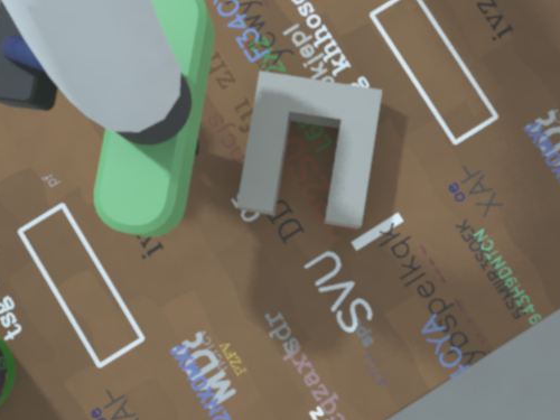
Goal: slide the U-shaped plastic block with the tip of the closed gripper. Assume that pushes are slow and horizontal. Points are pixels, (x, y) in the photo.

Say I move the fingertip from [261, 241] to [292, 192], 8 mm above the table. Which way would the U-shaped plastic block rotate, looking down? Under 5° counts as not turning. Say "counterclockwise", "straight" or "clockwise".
straight
